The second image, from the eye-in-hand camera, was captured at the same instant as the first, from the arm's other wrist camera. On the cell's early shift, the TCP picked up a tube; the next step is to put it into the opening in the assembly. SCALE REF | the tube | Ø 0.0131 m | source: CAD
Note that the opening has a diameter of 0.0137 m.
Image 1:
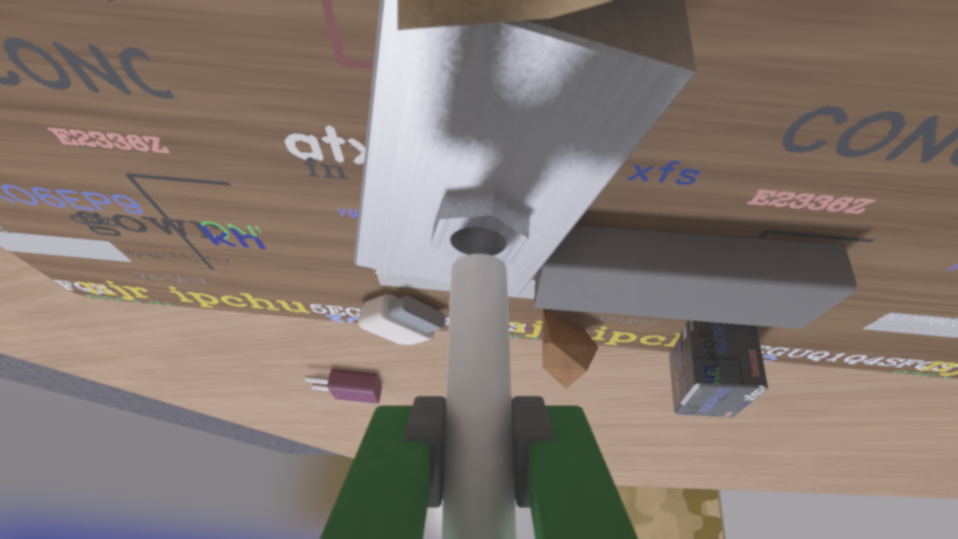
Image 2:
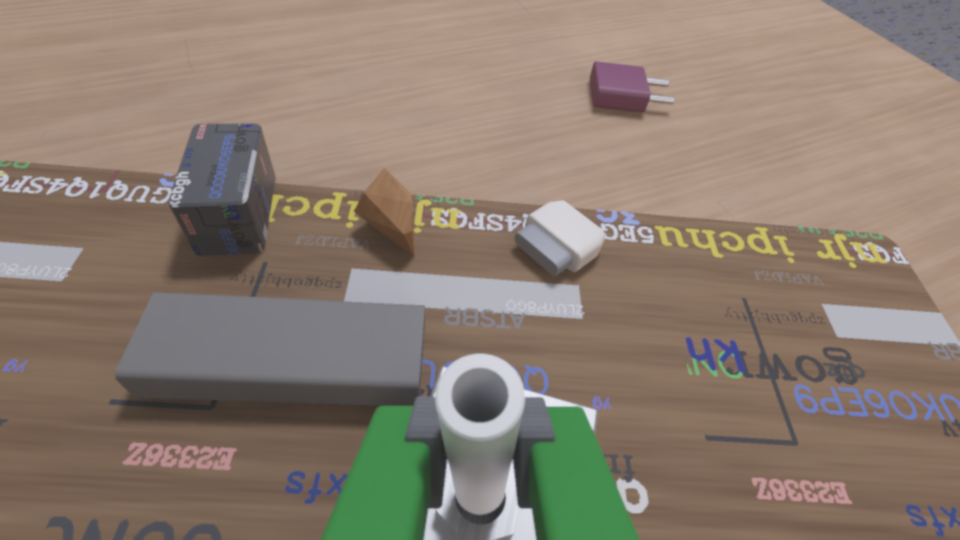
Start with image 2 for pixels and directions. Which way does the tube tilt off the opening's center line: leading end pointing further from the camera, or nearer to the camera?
Further
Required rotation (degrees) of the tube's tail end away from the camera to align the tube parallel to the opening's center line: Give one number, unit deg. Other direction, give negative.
+6
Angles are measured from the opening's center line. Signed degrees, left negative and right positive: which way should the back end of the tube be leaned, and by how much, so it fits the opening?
+3°
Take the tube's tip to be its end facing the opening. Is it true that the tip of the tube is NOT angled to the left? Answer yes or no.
yes
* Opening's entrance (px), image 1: x=478, y=242
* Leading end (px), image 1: x=479, y=270
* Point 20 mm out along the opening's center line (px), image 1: x=470, y=320
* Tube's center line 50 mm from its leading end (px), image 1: x=479, y=503
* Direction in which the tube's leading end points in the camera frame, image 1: [0.00, -0.83, 0.55]
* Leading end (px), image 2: x=479, y=486
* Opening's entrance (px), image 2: x=480, y=496
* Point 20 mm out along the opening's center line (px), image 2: x=488, y=472
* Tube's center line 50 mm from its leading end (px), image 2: x=479, y=428
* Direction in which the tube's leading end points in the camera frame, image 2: [0.00, 0.55, 0.84]
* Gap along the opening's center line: 7.1 mm
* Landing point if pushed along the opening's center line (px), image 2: x=477, y=494
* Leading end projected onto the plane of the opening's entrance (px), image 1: x=481, y=244
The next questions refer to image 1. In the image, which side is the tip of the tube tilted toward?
Left
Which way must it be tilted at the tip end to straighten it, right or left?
right
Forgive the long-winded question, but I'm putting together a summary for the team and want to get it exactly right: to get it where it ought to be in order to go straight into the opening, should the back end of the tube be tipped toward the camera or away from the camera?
Away
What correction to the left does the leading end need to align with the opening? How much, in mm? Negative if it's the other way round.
+0.8
